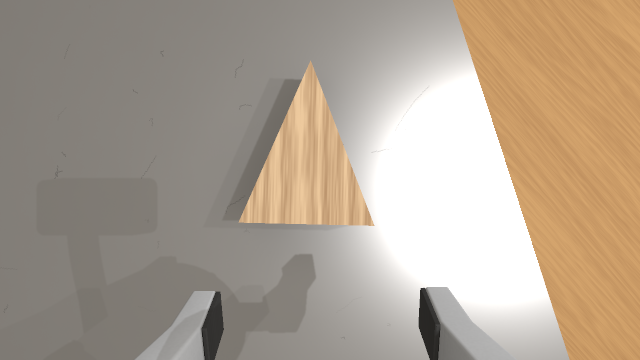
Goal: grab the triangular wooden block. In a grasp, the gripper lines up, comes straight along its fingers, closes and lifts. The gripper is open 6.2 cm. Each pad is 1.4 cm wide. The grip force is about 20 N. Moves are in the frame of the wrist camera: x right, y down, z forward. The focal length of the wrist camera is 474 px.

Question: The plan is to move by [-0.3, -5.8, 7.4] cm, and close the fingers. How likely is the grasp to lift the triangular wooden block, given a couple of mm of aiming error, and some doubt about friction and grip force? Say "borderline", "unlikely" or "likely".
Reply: borderline

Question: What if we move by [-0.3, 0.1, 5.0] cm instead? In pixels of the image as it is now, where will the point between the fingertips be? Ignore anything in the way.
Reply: [313, 278]

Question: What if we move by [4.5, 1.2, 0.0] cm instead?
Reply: [463, 346]

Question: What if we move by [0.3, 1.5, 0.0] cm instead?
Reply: [329, 355]

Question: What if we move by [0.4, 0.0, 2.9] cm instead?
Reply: [332, 288]

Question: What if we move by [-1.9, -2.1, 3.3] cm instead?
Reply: [271, 231]

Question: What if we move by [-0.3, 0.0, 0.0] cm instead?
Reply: [310, 308]

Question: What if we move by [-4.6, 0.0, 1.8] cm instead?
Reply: [190, 295]
